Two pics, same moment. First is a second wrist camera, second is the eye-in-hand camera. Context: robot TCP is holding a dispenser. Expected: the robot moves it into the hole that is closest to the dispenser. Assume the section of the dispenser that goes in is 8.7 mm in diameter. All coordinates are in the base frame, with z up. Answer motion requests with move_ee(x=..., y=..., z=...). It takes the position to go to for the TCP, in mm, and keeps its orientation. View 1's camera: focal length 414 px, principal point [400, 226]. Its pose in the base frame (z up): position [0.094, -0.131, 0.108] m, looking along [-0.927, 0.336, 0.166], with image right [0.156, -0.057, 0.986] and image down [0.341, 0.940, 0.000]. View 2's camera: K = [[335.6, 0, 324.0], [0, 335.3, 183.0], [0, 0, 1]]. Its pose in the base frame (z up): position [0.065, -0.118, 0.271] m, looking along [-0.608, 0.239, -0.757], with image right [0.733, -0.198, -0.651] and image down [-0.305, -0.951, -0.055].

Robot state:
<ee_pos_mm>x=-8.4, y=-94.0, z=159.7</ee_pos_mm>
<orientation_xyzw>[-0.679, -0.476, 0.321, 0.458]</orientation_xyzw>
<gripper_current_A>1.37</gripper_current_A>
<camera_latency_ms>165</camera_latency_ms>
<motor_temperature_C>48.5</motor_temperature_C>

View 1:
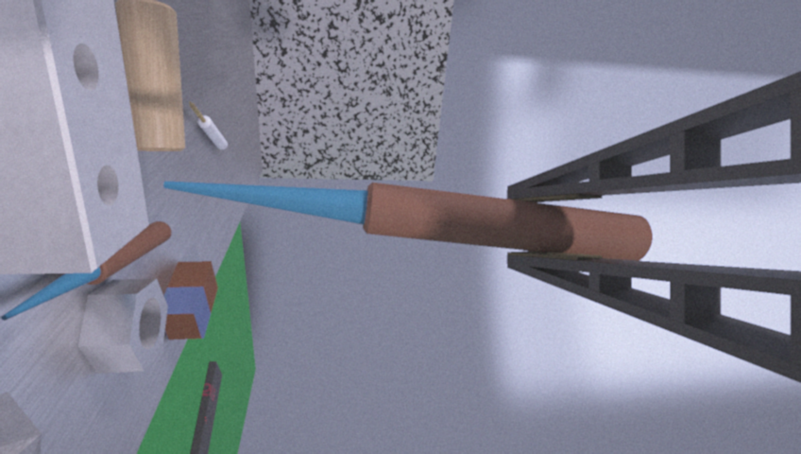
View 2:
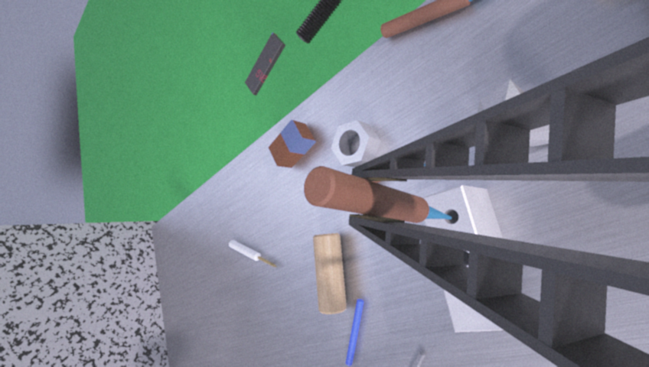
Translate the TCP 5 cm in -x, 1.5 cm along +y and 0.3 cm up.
move_ee(x=-58.4, y=-79.0, z=162.7)
